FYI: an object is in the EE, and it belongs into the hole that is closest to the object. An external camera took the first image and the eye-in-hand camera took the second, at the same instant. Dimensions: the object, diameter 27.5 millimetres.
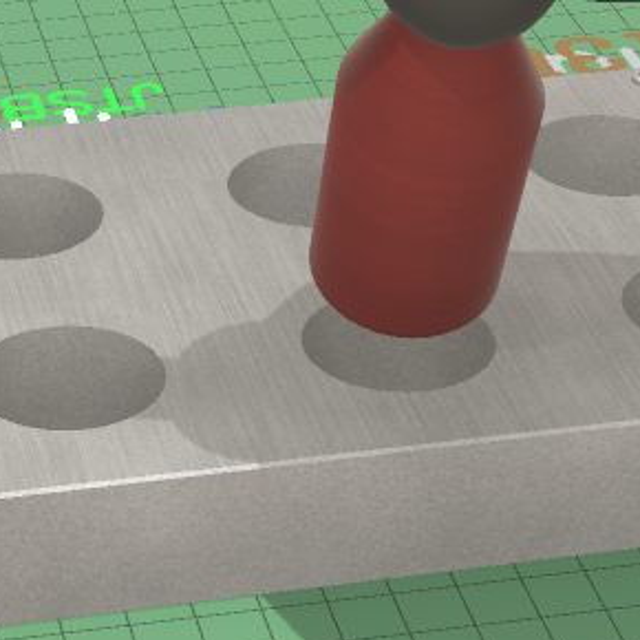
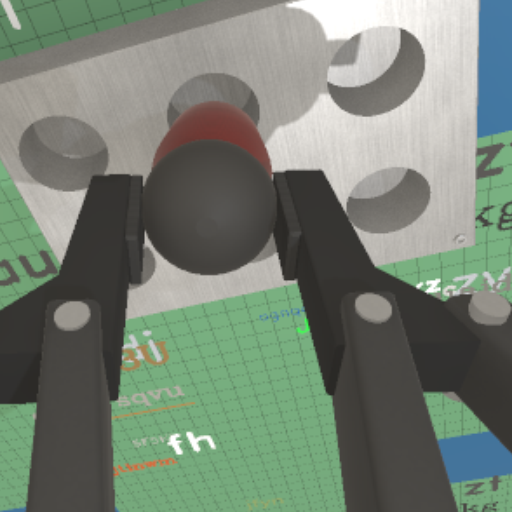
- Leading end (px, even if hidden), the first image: [404, 263]
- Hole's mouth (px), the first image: [398, 340]
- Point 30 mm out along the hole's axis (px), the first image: [410, 150]
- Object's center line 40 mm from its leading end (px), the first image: [445, 68]
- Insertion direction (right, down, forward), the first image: [0.01, 0.79, 0.61]
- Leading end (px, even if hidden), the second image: [213, 148]
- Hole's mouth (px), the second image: [213, 116]
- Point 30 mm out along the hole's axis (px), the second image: [220, 171]
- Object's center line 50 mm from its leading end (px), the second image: [210, 190]
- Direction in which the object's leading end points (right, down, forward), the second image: [0.07, -0.23, 0.97]
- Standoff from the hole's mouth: 9.4 mm
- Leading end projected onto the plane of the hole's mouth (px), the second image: [211, 132]
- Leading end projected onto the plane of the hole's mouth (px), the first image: [400, 320]

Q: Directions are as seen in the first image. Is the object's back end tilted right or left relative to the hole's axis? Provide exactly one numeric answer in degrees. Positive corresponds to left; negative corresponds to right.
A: -5

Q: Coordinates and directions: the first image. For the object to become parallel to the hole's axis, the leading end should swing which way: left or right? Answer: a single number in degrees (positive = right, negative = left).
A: 5

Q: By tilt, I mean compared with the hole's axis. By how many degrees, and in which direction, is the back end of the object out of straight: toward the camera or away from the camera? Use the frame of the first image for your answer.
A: 21°, toward the camera

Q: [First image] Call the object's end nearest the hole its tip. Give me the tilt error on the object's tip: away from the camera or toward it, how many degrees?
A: Away from the camera, 21°

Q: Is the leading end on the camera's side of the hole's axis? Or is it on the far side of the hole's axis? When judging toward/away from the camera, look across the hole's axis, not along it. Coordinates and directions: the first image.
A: Far side

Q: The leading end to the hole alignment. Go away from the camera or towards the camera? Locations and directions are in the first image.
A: Towards

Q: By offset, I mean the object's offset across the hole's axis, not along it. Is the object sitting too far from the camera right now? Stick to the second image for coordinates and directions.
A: Yes

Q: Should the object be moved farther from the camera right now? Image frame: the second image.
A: No
